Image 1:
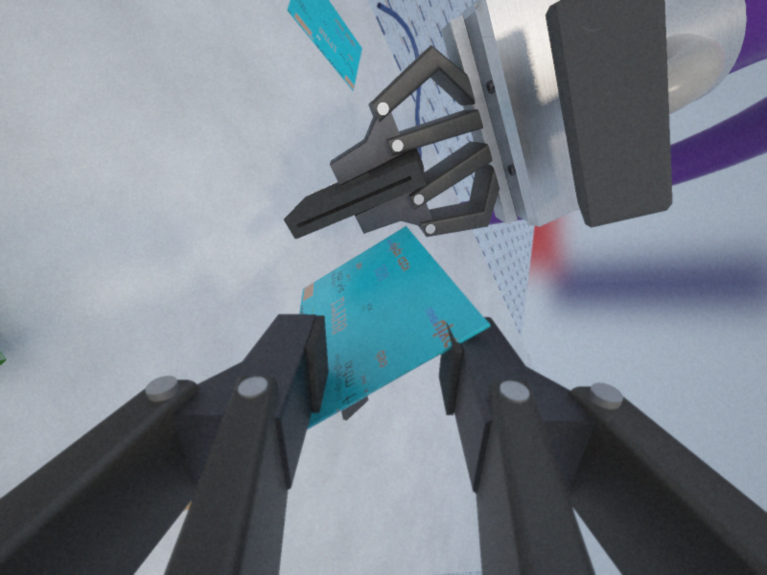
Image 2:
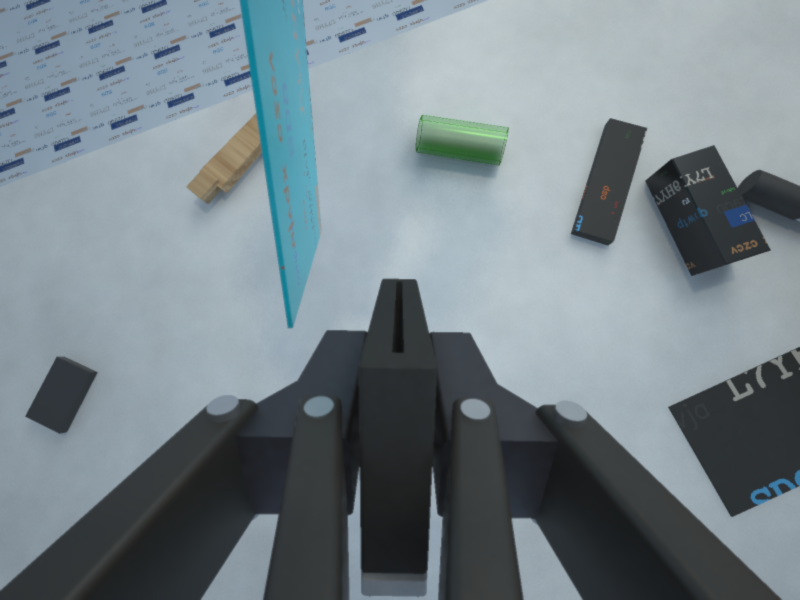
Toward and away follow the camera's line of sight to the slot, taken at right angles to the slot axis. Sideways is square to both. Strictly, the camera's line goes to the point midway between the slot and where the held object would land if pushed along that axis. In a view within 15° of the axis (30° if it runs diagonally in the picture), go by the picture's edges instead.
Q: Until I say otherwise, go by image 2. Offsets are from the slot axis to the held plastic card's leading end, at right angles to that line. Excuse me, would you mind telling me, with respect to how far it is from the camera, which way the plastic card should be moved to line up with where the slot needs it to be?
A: Nearer the camera
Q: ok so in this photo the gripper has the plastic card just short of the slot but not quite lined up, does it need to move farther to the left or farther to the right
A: farther to the right
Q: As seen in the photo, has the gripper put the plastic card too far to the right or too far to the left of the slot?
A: It has put it too far to the left.
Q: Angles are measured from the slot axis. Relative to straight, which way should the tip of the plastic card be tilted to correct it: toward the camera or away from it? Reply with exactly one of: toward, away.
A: toward
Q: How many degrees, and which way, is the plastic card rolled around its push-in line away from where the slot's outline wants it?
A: 6° counterclockwise.
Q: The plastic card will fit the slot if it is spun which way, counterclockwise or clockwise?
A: clockwise
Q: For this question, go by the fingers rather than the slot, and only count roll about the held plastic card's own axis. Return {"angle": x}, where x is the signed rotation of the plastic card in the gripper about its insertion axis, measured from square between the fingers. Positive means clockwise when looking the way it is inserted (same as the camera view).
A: {"angle": -31}
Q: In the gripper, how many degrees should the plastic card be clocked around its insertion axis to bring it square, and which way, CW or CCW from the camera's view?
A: 31° CW
